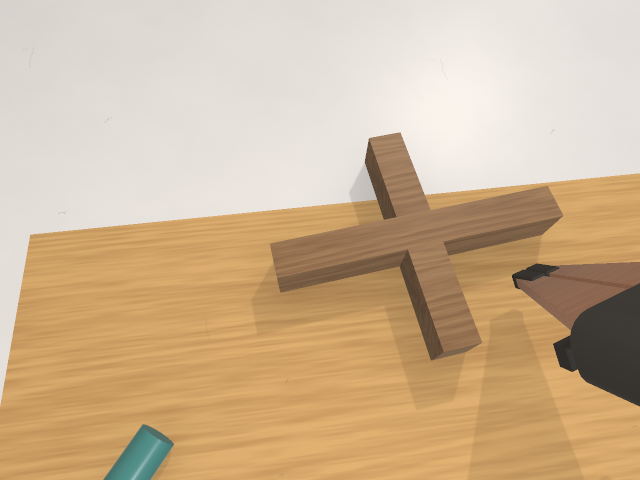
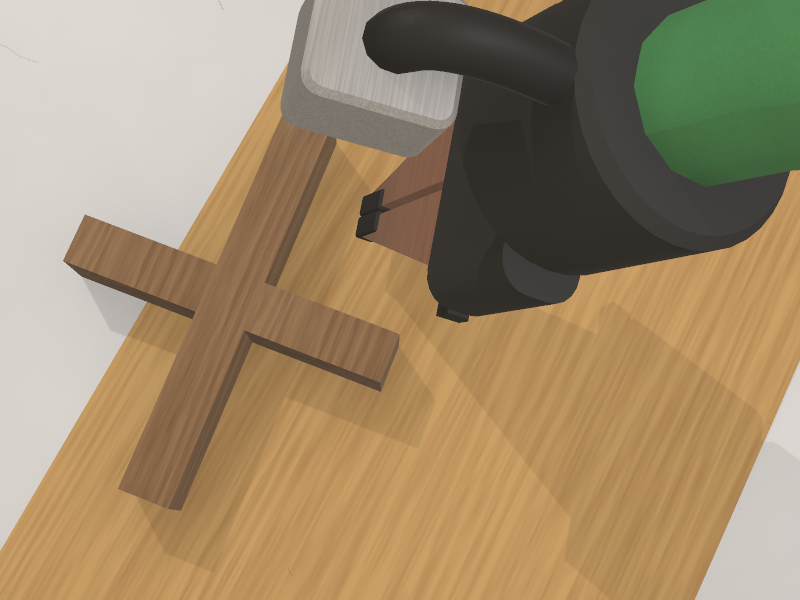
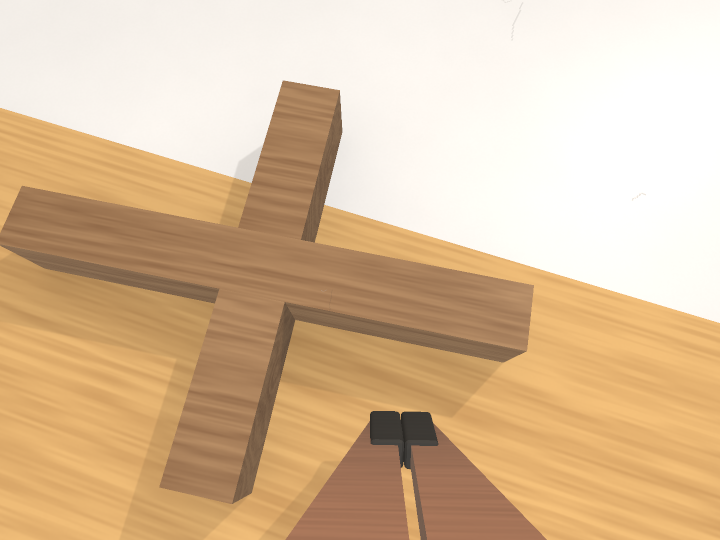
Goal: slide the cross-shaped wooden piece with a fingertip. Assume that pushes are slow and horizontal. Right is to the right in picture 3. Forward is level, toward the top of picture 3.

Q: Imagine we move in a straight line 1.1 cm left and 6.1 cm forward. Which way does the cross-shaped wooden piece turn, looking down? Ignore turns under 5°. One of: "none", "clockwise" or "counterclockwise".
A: counterclockwise
